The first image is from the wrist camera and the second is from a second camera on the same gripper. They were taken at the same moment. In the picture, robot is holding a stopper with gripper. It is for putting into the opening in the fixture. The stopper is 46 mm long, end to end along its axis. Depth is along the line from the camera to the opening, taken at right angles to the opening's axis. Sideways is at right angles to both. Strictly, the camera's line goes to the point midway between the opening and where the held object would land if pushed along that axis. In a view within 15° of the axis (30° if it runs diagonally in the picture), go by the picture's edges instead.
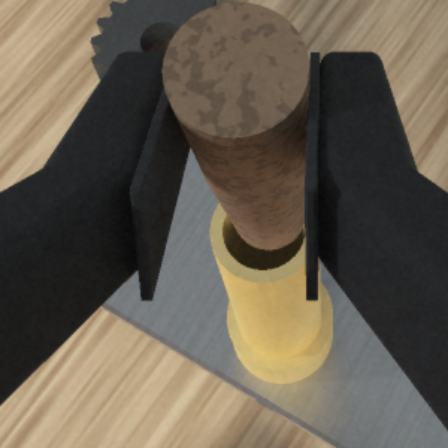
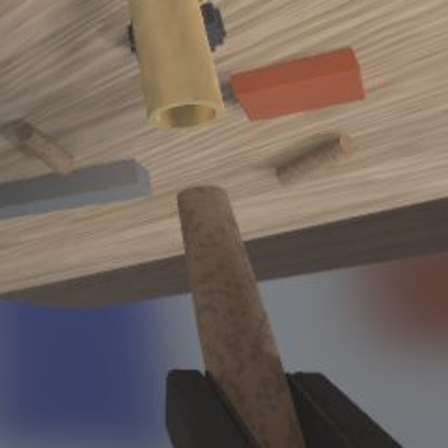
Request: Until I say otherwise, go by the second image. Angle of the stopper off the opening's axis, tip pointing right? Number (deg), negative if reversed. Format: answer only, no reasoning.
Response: -2

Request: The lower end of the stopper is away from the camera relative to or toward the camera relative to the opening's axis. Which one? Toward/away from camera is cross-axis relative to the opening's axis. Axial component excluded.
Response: Toward

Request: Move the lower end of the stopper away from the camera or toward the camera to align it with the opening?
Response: Away

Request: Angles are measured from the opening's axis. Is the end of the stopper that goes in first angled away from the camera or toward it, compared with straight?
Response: away

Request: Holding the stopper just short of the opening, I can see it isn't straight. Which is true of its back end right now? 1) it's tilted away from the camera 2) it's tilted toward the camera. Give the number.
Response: 2

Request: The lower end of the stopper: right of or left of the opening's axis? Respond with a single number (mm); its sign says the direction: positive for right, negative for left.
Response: -0.2

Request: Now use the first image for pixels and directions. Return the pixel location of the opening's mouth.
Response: (264, 229)

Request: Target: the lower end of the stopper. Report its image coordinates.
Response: (269, 214)

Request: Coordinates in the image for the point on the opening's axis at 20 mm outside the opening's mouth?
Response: (254, 175)

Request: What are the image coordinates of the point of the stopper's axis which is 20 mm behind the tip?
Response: (258, 164)

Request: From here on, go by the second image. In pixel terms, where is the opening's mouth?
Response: (186, 116)

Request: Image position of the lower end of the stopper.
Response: (201, 195)

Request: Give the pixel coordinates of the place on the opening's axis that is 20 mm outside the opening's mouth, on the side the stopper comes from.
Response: (206, 213)

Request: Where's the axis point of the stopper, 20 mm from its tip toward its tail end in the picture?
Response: (229, 311)

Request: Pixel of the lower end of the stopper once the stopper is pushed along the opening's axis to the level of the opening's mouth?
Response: (183, 107)

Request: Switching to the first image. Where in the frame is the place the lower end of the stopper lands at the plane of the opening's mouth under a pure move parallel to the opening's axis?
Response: (276, 258)

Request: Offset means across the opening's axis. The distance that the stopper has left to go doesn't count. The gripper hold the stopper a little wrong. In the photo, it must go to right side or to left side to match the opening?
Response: Left side

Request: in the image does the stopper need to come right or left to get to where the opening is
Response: left

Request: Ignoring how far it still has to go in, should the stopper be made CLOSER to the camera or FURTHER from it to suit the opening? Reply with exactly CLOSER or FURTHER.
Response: FURTHER

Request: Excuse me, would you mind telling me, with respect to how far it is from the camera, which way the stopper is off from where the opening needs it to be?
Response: Too near the camera

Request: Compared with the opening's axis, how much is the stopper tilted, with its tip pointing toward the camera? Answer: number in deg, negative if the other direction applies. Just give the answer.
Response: -5

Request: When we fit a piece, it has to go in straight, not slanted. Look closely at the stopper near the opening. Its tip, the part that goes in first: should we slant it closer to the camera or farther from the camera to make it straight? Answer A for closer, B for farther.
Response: A
